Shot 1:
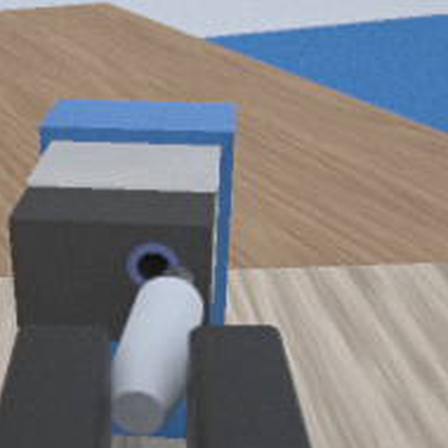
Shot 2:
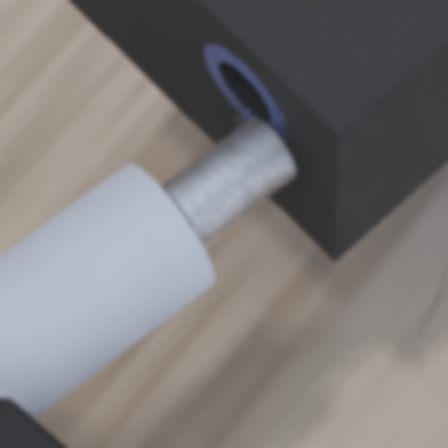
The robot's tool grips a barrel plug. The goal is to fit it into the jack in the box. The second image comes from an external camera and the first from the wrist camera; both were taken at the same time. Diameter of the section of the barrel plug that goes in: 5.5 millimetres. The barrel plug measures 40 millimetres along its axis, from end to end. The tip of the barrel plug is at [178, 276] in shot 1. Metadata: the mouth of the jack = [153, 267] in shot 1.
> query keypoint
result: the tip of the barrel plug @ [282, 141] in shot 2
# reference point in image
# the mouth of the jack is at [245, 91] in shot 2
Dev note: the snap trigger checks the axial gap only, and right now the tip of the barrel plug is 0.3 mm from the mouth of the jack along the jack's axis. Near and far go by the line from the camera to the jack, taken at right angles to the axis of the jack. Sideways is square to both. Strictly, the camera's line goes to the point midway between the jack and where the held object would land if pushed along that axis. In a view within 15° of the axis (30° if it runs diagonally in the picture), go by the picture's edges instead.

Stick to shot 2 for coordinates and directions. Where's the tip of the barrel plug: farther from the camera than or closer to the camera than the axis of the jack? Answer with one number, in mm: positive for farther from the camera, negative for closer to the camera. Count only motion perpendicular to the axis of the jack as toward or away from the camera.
0.0

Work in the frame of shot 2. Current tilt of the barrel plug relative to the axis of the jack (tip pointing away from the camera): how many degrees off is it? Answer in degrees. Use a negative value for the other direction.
-1
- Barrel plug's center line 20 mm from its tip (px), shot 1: [161, 335]
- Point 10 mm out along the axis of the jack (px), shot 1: [148, 294]
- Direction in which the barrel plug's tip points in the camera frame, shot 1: [0.17, -0.45, 0.88]
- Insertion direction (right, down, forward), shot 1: [0.09, -0.46, 0.88]
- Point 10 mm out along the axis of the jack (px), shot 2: [148, 173]
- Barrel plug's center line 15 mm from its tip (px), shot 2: [127, 255]
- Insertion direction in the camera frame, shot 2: [0.73, -0.58, 0.37]
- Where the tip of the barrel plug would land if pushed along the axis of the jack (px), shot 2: [284, 138]
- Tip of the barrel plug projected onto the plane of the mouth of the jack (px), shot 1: [178, 276]
